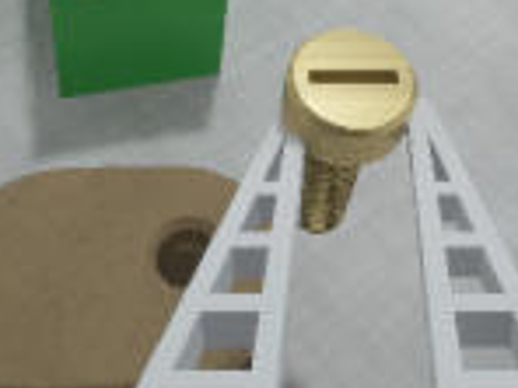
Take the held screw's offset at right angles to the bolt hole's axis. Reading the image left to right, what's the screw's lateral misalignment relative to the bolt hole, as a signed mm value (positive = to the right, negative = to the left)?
+20.3 mm
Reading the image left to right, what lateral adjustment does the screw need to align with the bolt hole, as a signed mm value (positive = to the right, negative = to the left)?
-20.3 mm
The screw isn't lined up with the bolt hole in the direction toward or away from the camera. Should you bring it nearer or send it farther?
Nearer
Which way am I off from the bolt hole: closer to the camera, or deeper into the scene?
Deeper into the scene.
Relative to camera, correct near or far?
Near
